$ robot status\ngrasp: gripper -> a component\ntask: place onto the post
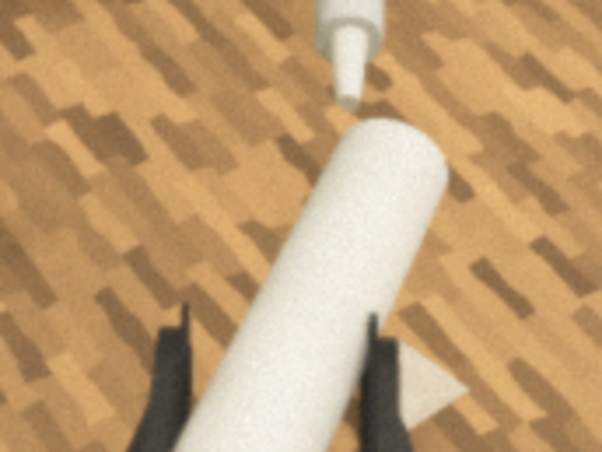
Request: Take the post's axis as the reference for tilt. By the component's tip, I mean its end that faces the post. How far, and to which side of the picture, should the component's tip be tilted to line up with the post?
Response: 19.2° to the left

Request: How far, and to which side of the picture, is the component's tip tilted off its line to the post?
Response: 19.2° to the right

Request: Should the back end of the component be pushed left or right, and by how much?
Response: Right, 19.2°

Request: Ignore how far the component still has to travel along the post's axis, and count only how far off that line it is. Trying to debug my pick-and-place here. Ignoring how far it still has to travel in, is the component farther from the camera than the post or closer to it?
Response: Farther

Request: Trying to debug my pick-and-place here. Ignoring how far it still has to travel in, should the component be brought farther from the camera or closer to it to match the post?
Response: Closer

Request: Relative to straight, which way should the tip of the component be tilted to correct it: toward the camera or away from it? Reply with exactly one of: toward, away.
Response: toward

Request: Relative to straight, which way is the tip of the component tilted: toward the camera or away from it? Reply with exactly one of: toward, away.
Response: away

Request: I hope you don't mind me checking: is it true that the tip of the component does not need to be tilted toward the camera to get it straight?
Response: No

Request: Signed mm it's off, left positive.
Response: -5.3 mm

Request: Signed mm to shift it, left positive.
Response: 5.3 mm

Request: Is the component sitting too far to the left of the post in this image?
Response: No
